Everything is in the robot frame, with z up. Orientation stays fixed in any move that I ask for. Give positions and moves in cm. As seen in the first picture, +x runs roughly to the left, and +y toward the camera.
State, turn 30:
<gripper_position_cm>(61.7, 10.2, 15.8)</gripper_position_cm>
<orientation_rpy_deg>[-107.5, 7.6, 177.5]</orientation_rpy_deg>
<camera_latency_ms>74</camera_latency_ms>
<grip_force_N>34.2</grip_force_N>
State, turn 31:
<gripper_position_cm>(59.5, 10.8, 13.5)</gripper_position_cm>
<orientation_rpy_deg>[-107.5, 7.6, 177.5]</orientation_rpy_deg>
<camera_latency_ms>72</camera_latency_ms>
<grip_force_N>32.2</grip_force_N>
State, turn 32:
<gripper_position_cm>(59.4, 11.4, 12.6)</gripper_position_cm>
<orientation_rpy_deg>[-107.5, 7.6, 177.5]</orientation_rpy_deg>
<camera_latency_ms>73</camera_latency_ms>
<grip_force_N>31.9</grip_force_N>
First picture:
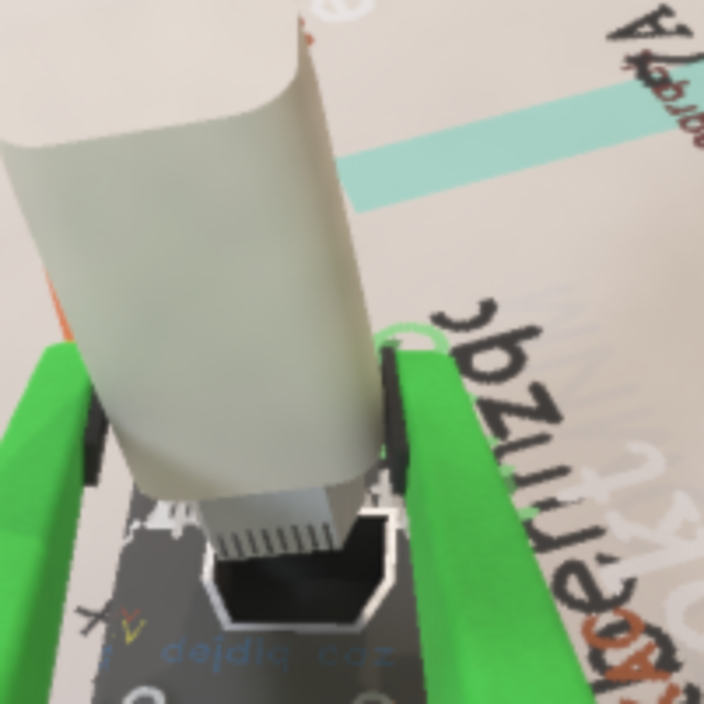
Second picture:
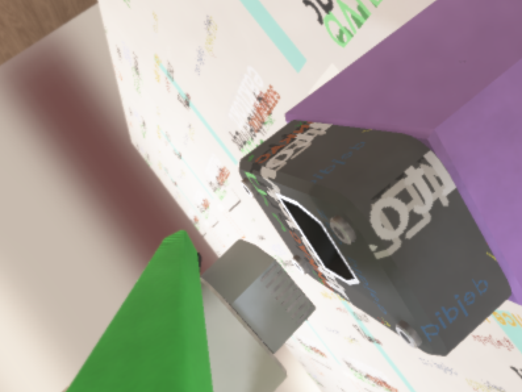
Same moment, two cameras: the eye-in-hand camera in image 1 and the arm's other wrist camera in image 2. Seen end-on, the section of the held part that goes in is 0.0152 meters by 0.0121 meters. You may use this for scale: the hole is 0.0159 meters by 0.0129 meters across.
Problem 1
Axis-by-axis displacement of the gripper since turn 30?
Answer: (-2.3, 1.2, -3.2)

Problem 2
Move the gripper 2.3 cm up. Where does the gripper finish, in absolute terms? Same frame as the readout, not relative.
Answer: (59.4, 11.4, 14.9)

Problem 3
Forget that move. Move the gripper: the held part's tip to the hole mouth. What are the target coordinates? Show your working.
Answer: Now at (59.4, 11.4, 12.6)
Move by (-0.1, 0.1, -0.8)
x: 59.4 - 0.1 = 59.3
y: 11.4 + 0.1 = 11.5
z: 12.6 - 0.8 = 11.8
Answer: (59.3, 11.5, 11.8)
